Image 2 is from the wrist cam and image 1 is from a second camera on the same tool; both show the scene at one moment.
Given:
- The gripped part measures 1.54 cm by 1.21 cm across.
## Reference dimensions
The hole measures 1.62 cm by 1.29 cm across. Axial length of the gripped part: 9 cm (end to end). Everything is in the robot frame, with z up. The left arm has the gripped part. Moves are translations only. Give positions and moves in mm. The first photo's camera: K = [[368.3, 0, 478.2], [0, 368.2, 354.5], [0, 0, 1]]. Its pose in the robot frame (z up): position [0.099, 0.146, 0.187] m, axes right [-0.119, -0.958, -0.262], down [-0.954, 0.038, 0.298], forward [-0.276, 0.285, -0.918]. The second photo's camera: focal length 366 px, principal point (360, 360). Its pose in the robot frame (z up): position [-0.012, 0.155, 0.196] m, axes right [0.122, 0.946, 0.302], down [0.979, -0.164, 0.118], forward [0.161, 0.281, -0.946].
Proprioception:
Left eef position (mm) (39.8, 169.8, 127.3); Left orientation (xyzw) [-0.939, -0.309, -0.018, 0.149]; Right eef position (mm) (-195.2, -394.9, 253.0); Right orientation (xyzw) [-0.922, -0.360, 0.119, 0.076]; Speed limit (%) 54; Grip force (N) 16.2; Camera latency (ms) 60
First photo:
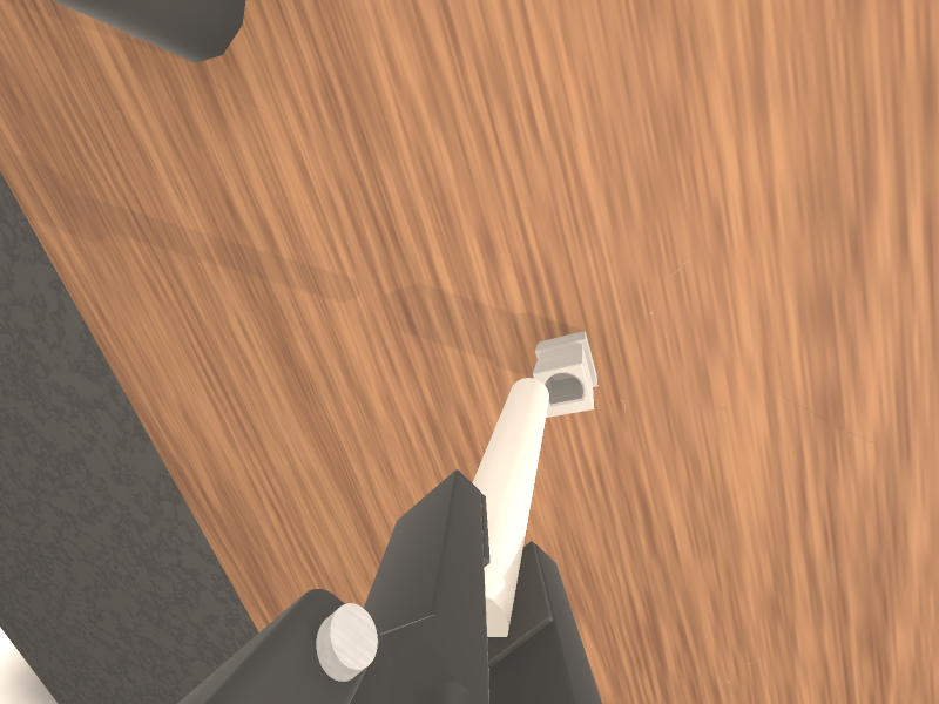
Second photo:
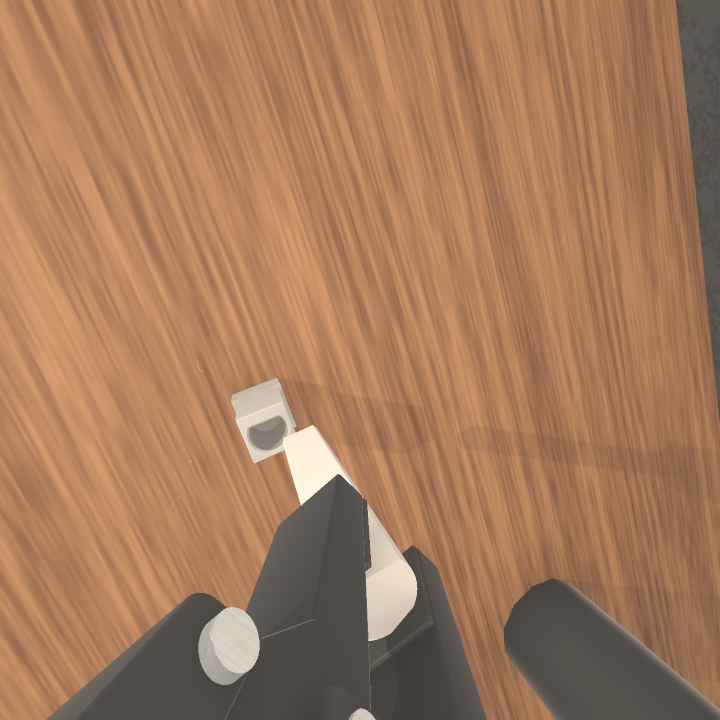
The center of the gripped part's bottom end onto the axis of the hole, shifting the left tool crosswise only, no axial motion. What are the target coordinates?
(36.8, 157.6, 127.3)

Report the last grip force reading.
16.2 N
